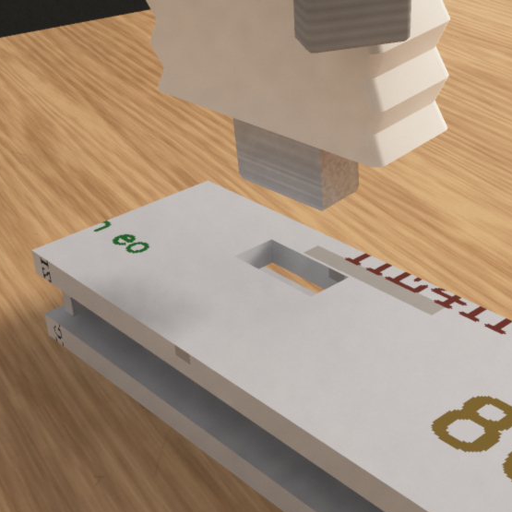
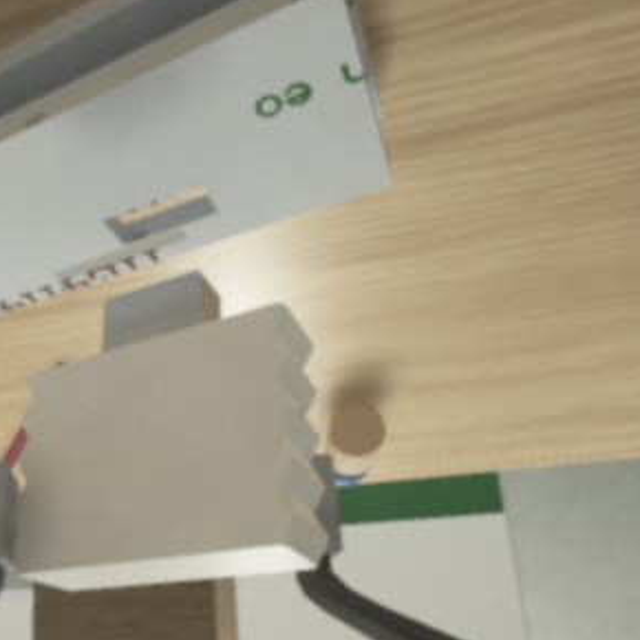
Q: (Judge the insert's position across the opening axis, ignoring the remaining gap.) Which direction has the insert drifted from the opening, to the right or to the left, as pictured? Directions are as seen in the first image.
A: It has drifted to the right.
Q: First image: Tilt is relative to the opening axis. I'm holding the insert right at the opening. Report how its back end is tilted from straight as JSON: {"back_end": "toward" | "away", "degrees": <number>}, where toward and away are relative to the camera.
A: {"back_end": "toward", "degrees": 3}
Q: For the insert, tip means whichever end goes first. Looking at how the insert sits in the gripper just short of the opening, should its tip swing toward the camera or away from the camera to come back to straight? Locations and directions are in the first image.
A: Its tip should swing 3° toward the camera.
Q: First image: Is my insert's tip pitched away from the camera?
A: Yes.
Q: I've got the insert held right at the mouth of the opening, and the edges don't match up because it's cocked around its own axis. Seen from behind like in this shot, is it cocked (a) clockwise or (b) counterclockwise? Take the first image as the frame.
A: b
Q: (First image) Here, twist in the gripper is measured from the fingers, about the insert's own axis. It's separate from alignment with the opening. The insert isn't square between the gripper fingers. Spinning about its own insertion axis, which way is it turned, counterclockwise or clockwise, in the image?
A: counterclockwise
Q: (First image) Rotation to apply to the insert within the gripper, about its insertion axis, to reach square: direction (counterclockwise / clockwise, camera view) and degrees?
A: clockwise, 30°
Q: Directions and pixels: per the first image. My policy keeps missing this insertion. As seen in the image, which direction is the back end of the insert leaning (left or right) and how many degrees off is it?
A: Left, 3 degrees
